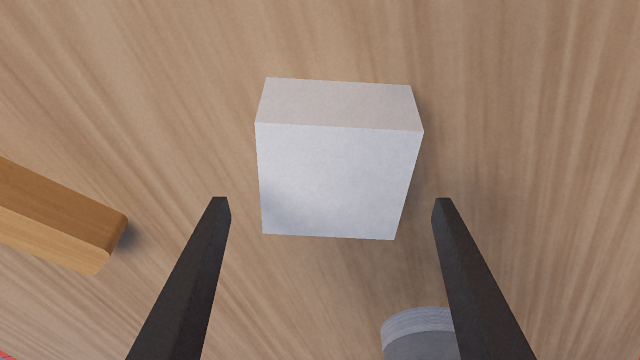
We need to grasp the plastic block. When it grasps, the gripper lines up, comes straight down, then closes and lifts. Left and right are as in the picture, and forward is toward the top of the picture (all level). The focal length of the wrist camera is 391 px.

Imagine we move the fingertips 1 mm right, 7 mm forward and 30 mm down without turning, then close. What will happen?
It's held firmly, and lifts cleanly.

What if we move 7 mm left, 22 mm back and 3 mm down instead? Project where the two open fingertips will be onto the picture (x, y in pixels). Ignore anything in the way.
[220, 245] and [397, 247]

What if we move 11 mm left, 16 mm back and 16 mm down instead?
[213, 205] and [383, 206]

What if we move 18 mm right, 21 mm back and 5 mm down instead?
[293, 238] and [471, 240]

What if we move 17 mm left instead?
[171, 205] and [374, 207]
